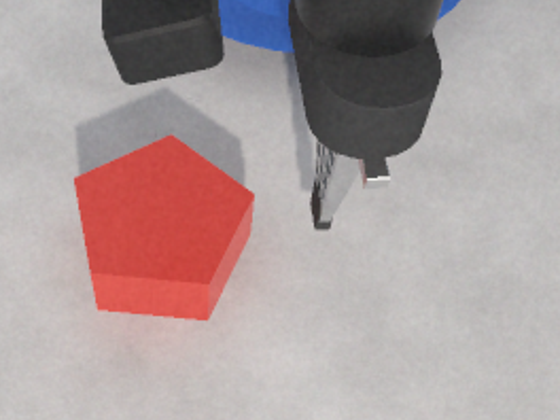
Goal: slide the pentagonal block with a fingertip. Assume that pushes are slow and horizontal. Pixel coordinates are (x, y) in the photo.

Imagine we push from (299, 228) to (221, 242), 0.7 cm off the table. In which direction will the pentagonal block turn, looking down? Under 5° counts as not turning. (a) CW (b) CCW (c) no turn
c
